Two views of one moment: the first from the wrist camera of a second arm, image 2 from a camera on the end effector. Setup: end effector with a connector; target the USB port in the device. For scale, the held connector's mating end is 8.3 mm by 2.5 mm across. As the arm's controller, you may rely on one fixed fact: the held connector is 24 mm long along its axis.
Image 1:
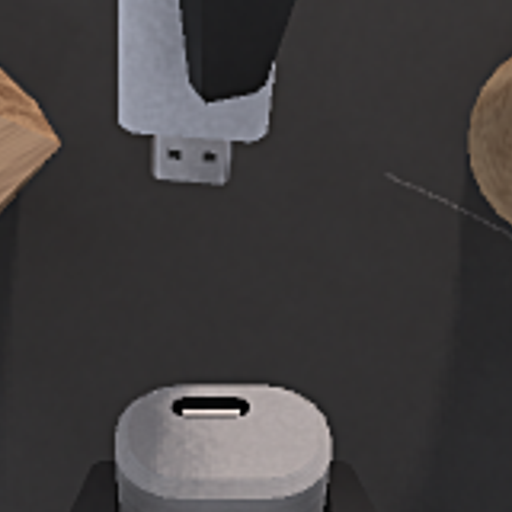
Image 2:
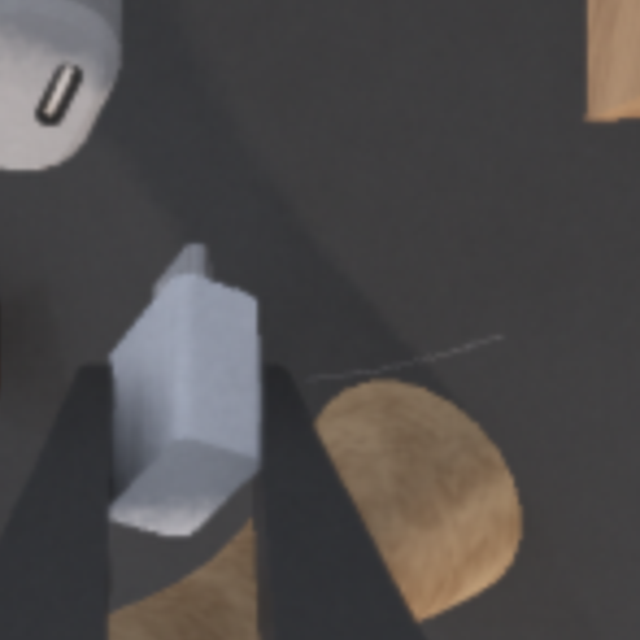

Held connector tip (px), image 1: [190, 177]
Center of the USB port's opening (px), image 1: [210, 406]
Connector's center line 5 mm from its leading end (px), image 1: [193, 135]
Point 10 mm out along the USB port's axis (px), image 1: [212, 340]
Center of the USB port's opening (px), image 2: [58, 95]
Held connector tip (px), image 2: [181, 268]
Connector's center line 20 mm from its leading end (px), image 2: [181, 447]
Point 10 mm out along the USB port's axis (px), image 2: [53, 160]
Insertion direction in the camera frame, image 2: [0.00, -0.72, 0.70]
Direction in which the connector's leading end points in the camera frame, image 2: [0.02, -0.75, 0.66]
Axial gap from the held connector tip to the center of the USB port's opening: 22.0 mm
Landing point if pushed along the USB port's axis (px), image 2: [178, 117]
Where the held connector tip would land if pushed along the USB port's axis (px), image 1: [190, 333]
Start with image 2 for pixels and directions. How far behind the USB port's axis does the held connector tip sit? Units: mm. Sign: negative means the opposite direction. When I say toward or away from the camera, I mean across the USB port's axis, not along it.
+2.4
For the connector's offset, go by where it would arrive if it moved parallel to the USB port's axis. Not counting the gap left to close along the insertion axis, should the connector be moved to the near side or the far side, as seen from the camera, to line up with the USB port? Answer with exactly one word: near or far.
near
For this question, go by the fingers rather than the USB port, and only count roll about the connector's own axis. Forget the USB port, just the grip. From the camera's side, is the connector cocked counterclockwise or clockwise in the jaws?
clockwise
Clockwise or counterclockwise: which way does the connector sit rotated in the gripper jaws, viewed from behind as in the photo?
Clockwise
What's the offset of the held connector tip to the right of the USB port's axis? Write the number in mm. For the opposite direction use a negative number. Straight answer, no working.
+12.6
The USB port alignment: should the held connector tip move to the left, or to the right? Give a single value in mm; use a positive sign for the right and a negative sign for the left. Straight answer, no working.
-12.6
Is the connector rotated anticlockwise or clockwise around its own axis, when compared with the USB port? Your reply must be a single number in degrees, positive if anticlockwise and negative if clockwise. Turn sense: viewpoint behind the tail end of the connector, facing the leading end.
-4
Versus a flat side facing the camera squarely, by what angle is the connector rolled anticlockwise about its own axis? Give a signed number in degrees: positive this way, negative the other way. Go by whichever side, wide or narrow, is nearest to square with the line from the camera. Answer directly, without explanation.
-28
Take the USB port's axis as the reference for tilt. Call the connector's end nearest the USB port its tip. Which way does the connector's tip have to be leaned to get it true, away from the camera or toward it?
Away
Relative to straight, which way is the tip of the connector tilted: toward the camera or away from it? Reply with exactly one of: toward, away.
toward
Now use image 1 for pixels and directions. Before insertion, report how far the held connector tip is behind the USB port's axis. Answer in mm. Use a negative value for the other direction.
+12.6
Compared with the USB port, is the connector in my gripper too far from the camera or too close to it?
It's too far from the camera.
